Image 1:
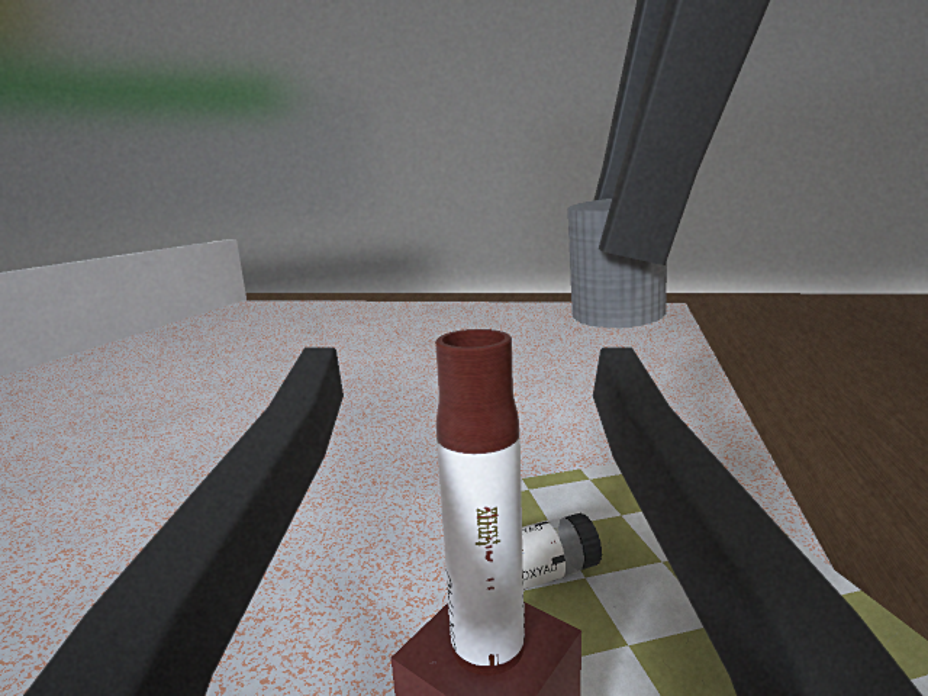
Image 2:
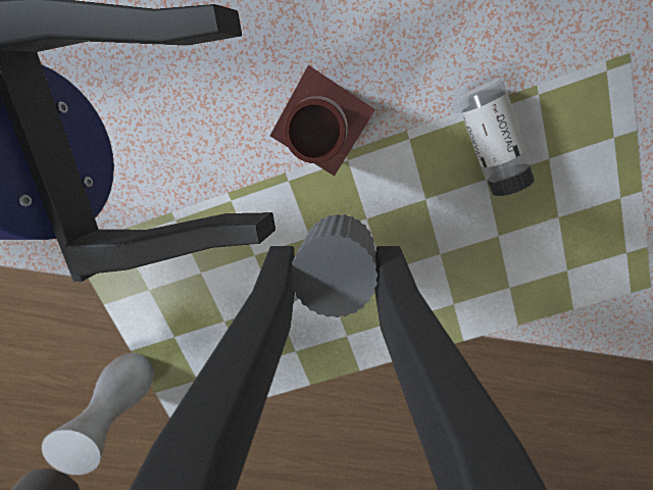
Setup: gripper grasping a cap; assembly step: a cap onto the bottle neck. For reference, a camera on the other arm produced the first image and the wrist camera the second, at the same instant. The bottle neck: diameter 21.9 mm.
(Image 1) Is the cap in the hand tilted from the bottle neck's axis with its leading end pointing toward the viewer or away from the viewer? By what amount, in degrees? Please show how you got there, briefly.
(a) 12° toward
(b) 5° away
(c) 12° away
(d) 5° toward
If it were straight, the cap would be seen about 77° from end-on
It's seen about 72° from end-on
Its tail end leans 77 - 72 = 5° toward the viewer, so its leading end points away from the viewer
Answer: b
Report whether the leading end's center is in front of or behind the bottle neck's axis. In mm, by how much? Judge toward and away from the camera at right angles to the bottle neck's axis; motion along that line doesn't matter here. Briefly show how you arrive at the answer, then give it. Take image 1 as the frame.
Leading end at (618, 313), bottle neck at (473, 338)
Gap along the axis ≈ 4.2 mm
Pushed straight on, it lands at (617, 327)
Its miss has a component of 9.3 px away from the viewer
Scale that way ≈ 0.9 px/mm
Offset = 9.3 / 0.9 = 10.3 mm
Answer: Behind, 10.3 mm
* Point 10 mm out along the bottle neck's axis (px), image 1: (471, 303)
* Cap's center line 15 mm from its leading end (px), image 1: (617, 262)
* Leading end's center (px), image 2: (339, 248)
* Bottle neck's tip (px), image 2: (314, 131)
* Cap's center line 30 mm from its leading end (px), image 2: (333, 276)
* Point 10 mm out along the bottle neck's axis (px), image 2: (313, 133)
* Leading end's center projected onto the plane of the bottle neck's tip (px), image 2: (339, 245)
